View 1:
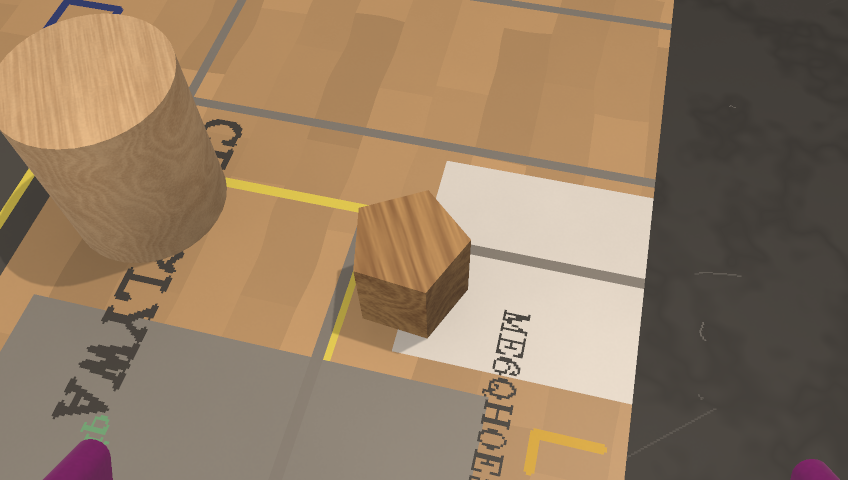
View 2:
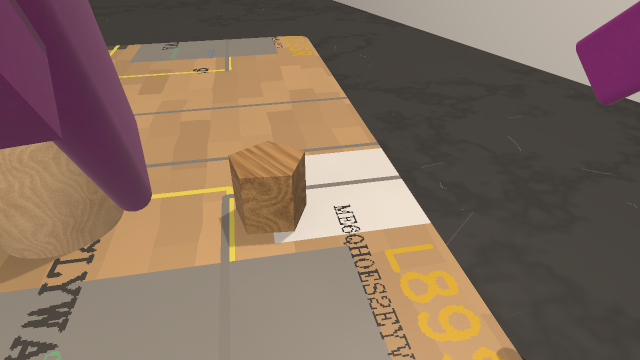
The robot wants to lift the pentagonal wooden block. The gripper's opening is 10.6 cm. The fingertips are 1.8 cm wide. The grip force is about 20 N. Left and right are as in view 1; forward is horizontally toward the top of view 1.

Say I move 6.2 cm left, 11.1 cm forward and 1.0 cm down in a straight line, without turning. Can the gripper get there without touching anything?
Yes
